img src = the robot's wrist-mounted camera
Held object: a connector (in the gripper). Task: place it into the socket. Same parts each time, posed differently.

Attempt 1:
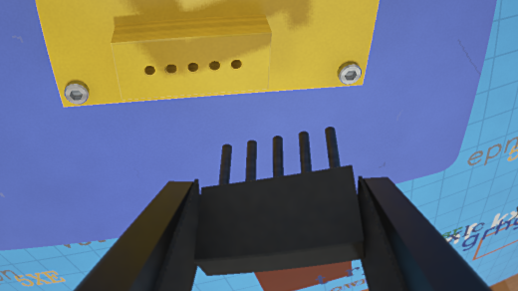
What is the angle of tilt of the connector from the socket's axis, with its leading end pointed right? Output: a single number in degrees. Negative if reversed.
11
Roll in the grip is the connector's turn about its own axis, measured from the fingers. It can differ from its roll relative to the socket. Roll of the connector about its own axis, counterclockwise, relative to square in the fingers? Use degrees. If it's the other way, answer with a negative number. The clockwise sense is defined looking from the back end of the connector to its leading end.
12

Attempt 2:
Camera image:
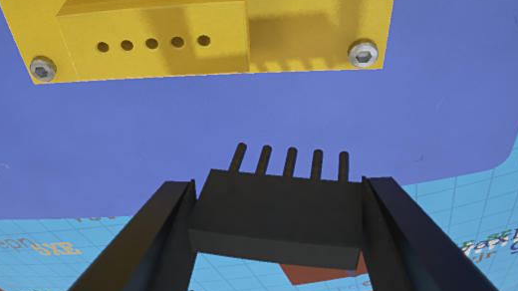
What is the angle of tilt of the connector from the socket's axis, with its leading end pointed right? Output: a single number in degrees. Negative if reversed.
12
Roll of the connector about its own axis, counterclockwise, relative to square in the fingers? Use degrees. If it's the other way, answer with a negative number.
-1

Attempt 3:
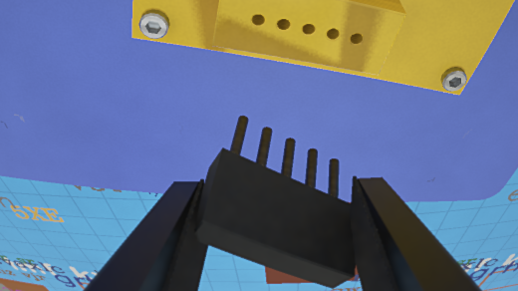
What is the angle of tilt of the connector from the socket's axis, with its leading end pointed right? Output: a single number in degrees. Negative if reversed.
7
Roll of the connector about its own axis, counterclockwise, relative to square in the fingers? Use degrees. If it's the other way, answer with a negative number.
-29

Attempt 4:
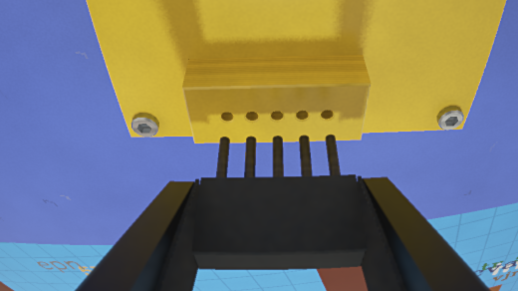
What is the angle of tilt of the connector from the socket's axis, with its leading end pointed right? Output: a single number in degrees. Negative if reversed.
0
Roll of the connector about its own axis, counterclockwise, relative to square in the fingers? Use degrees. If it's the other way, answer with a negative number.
0

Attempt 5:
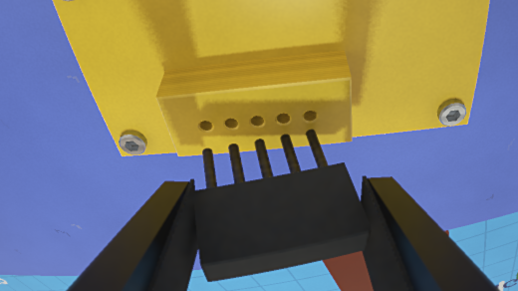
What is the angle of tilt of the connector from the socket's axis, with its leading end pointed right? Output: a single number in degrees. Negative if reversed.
-11
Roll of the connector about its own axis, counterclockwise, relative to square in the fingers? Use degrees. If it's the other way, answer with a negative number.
2

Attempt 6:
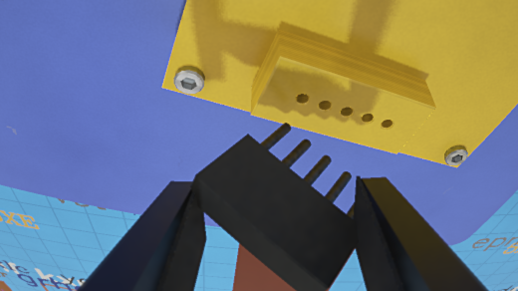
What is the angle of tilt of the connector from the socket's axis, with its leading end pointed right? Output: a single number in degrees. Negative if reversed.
28
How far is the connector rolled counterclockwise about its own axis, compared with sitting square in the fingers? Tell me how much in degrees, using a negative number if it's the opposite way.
-28

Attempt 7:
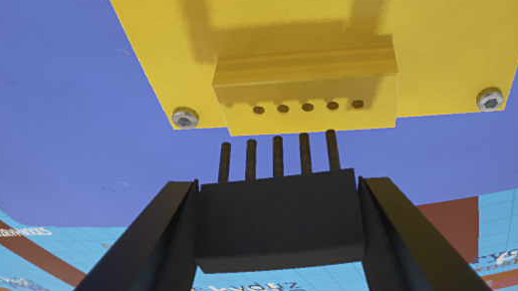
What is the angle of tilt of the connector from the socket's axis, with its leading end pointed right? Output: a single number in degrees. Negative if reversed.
-5
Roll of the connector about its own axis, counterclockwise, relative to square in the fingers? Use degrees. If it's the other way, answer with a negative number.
8

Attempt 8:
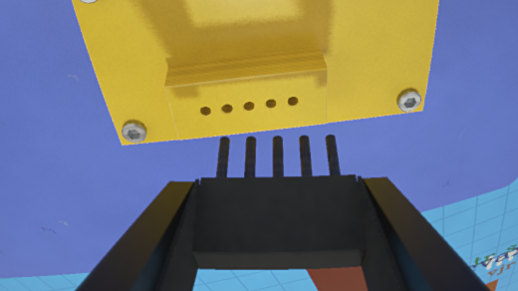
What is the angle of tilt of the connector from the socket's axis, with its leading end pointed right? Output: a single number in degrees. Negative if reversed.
5
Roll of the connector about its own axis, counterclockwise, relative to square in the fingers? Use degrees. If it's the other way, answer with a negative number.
0
